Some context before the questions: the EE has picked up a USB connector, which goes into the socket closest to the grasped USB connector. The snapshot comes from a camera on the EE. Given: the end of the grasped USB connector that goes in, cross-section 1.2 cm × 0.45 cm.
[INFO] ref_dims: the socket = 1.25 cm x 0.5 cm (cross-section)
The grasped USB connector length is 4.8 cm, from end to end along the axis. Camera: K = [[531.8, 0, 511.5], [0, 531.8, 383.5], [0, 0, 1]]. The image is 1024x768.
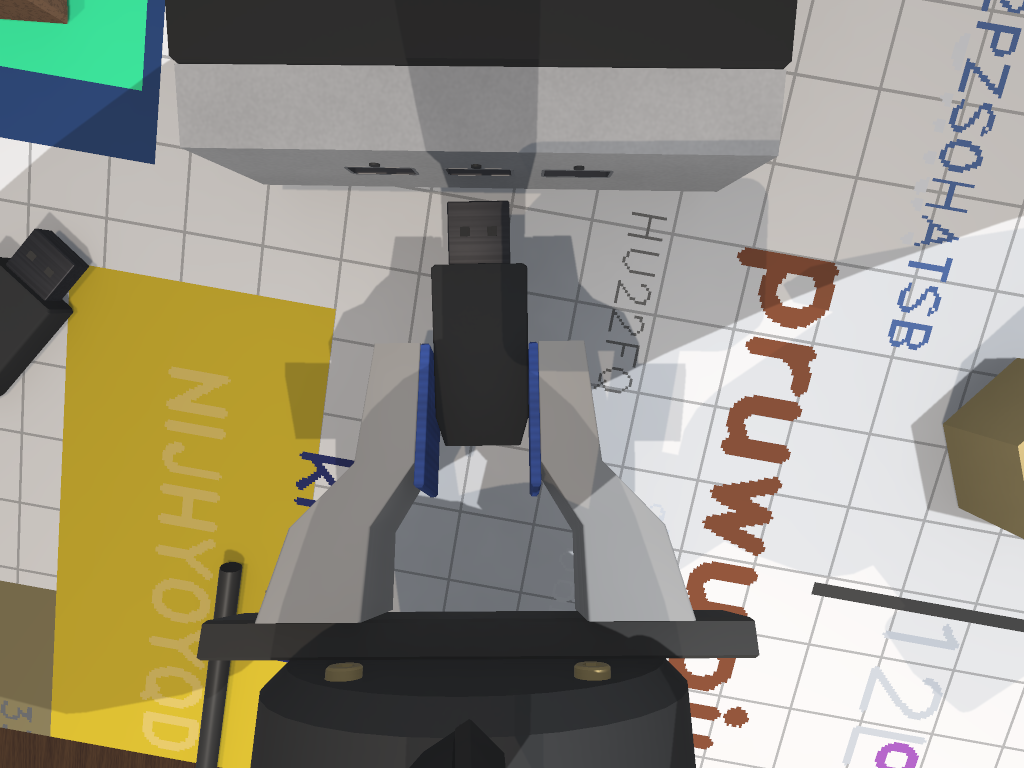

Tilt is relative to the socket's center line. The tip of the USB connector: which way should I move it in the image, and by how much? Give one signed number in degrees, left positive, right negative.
-1.9°
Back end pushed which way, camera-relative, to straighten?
Away from the camera.
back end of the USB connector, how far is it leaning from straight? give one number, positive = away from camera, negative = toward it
-2.6°
